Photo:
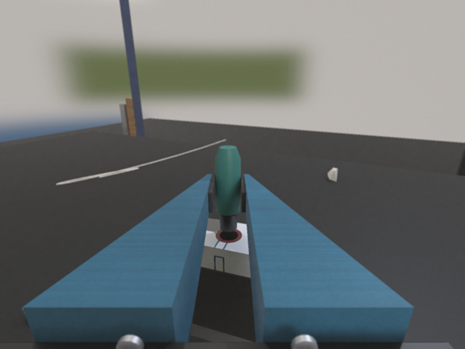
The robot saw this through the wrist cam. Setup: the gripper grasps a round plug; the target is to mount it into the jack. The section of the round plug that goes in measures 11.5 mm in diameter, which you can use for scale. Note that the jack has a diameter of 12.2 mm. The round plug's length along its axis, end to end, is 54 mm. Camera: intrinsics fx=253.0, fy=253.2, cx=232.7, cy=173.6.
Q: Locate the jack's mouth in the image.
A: [228, 235]
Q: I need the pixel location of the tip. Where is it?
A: [228, 229]
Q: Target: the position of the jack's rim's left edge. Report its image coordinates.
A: [219, 235]
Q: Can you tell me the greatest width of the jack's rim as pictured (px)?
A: 19
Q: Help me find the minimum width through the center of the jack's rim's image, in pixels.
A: 11
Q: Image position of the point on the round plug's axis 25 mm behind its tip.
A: [228, 193]
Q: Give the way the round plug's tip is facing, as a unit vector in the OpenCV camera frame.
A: [0.00, 0.95, 0.31]
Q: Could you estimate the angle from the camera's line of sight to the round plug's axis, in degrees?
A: 59
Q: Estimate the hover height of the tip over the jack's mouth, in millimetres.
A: 2.7
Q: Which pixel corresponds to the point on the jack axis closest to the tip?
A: [228, 231]
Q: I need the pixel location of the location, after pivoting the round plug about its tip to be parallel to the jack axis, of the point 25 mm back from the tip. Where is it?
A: [228, 194]
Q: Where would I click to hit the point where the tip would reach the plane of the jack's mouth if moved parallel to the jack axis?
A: [228, 233]
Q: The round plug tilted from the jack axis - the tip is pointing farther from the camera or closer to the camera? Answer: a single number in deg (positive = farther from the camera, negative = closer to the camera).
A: -2
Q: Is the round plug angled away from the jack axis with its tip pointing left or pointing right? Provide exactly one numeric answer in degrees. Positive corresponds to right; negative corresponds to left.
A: 0
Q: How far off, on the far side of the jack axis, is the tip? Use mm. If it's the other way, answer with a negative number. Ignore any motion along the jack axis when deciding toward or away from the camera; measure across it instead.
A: 2.3
